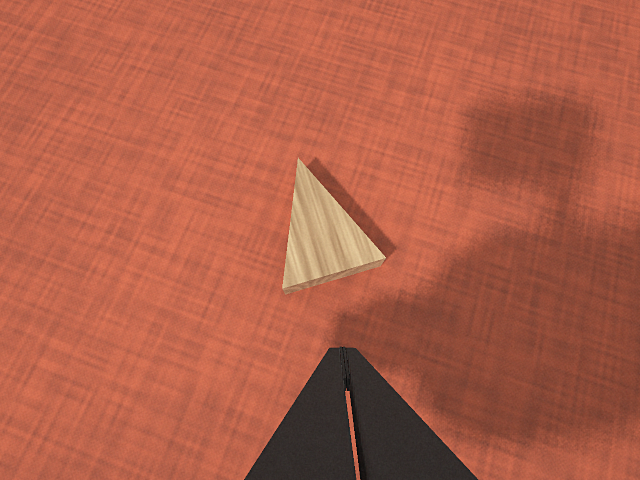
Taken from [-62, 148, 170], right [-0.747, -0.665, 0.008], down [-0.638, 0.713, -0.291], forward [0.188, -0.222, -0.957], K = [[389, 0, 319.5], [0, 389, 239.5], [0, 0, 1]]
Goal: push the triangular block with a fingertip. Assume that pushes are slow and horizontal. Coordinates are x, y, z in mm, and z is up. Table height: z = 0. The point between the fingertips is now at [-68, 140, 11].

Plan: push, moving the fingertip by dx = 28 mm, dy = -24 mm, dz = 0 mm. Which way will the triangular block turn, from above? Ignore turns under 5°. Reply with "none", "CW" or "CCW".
none

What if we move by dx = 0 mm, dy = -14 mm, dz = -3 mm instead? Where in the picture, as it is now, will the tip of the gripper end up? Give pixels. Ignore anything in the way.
[365, 324]
